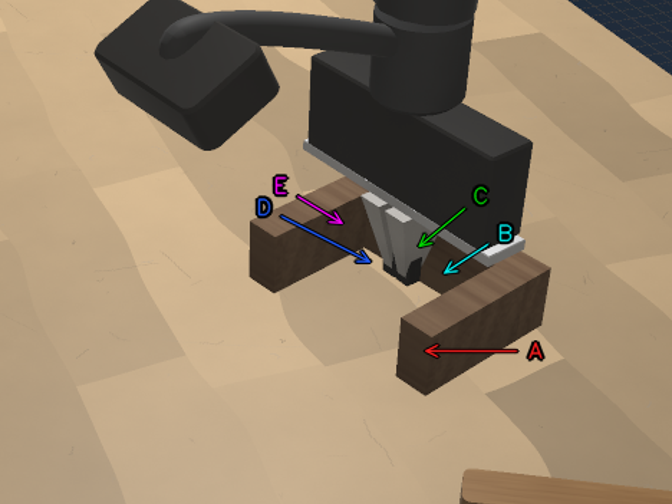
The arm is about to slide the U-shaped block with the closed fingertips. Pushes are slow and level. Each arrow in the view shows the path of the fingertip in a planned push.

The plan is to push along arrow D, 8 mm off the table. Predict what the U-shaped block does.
It slides along with almost no turn.
